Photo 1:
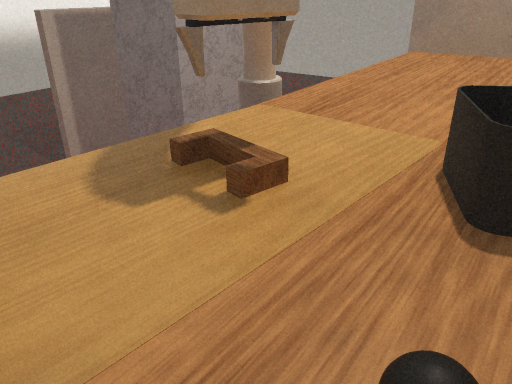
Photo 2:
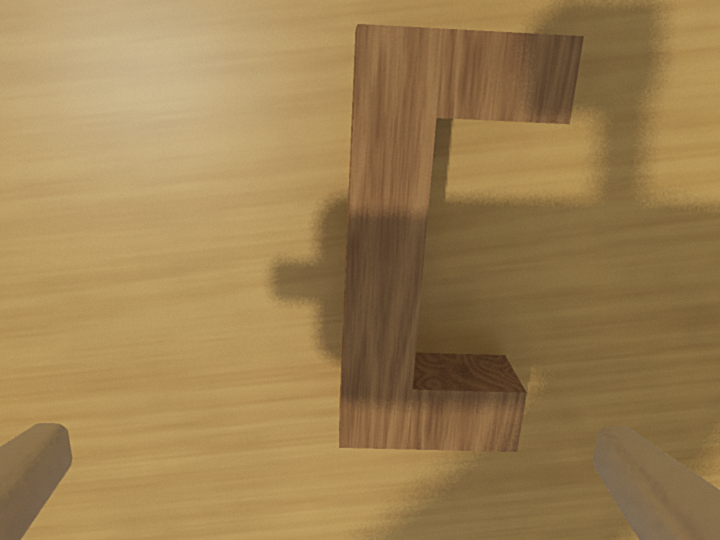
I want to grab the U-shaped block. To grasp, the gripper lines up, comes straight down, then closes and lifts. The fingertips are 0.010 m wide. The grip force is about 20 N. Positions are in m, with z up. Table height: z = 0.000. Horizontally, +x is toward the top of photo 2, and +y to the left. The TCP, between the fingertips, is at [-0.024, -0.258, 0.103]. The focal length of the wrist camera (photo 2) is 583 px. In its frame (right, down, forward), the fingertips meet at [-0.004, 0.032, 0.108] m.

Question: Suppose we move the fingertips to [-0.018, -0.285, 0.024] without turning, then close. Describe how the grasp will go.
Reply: It's held firmly, and lifts cleanly.

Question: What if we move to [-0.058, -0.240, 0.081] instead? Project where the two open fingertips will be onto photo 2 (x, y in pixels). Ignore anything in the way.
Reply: [56, 512] and [466, 512]

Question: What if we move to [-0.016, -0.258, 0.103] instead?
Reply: [62, 404] and [600, 407]

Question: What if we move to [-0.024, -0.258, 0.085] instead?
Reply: [106, 395] and [562, 398]

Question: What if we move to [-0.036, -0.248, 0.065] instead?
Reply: [103, 394] and [489, 397]

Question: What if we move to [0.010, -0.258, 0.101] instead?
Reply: [42, 264] and [616, 272]
